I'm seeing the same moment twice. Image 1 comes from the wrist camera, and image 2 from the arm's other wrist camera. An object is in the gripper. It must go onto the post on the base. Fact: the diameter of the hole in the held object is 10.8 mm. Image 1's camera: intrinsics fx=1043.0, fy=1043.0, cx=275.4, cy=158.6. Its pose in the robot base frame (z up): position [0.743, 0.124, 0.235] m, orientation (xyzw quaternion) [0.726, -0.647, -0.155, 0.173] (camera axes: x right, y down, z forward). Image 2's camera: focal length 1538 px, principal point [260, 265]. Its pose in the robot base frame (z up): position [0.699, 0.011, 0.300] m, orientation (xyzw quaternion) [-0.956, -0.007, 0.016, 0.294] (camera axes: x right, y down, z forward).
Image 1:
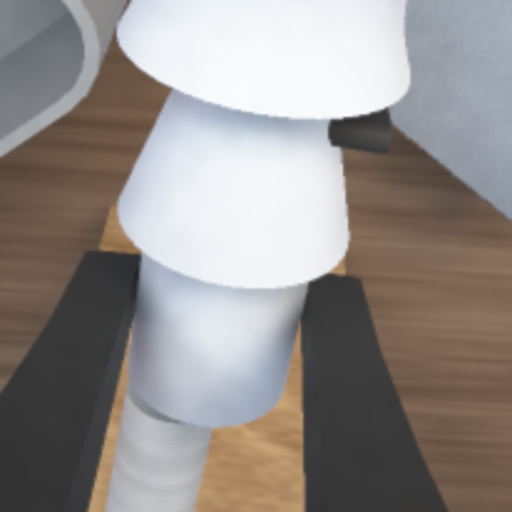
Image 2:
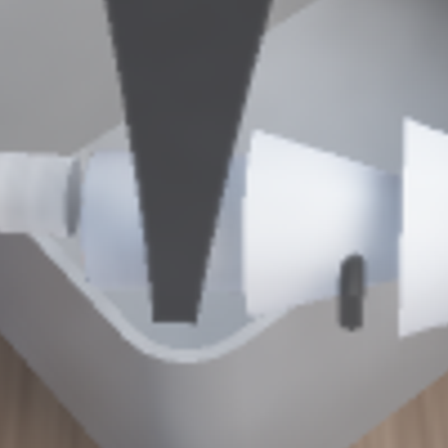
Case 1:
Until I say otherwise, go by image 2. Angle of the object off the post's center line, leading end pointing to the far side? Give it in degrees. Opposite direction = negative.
+1
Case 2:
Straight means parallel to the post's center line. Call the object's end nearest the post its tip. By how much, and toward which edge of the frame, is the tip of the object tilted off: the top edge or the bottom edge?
2° toward the bottom edge
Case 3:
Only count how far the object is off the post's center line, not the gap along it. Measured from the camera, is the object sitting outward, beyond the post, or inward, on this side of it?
Inward
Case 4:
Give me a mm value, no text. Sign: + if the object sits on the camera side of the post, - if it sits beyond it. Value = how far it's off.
1.8
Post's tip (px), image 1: [173, 391]
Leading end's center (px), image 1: [206, 372]
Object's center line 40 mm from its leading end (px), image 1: [268, 29]
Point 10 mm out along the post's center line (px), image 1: [188, 316]
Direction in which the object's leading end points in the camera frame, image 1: [-0.17, 0.86, 0.48]
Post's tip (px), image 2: [73, 197]
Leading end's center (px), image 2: [95, 219]
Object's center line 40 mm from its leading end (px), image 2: [417, 228]
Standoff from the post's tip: 3.2 mm
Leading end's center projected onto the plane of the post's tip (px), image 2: [69, 217]
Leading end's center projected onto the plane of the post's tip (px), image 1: [201, 395]
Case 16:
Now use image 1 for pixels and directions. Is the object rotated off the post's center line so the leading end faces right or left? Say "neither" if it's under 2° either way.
neither
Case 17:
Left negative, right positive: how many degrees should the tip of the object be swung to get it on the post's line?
-2°
